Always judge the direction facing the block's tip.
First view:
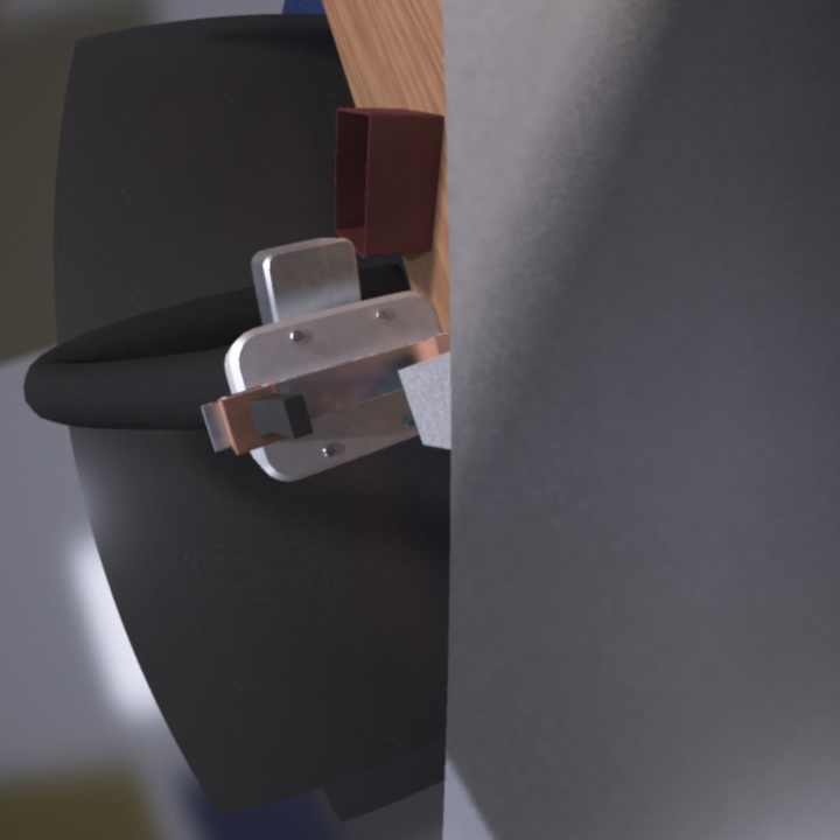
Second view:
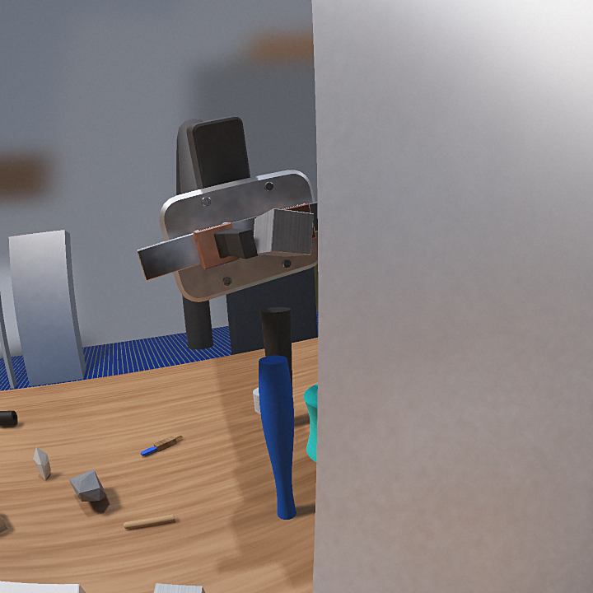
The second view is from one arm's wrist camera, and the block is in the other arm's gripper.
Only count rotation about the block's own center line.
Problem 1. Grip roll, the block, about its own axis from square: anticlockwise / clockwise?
Clockwise
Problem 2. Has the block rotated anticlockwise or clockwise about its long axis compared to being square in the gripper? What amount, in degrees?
Clockwise, 19.6 deg
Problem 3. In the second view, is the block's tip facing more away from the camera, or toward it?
Toward
